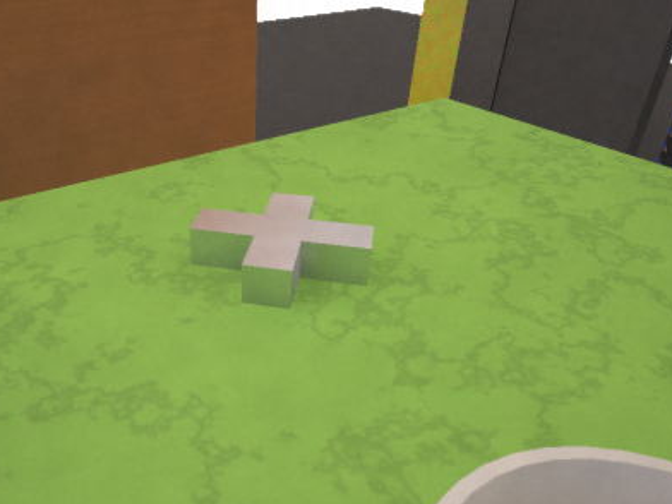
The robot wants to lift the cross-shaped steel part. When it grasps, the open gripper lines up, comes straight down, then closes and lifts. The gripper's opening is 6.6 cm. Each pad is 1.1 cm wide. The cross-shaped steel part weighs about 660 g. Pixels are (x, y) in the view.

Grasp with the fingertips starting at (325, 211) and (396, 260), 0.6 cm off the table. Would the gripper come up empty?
Yes.
